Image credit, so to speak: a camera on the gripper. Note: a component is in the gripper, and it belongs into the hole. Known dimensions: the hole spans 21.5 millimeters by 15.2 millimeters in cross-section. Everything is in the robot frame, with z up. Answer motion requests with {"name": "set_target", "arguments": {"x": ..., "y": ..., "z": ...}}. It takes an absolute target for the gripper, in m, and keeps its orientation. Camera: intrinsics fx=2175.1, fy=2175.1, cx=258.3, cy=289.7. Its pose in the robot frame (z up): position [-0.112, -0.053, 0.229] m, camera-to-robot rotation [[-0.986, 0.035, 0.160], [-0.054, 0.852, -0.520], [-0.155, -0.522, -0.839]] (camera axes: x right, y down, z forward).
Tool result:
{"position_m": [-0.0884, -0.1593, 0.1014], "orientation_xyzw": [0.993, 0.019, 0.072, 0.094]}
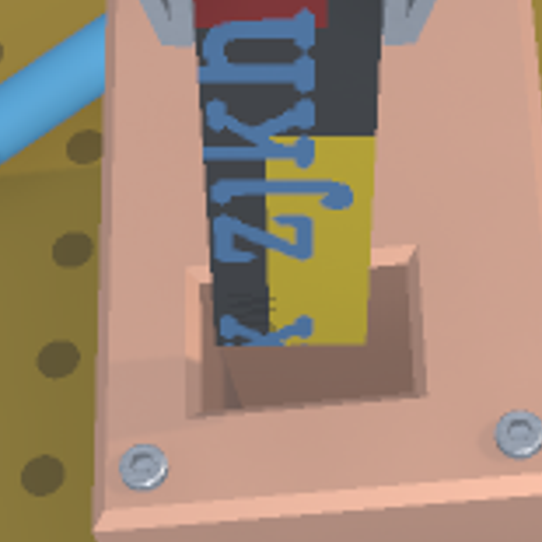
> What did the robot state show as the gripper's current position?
[-0.0884, -0.1593, 0.1014]
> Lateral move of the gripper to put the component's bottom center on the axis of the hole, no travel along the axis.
{"name": "set_target", "arguments": {"x": -0.0880, "y": -0.1638, "z": 0.1014}}
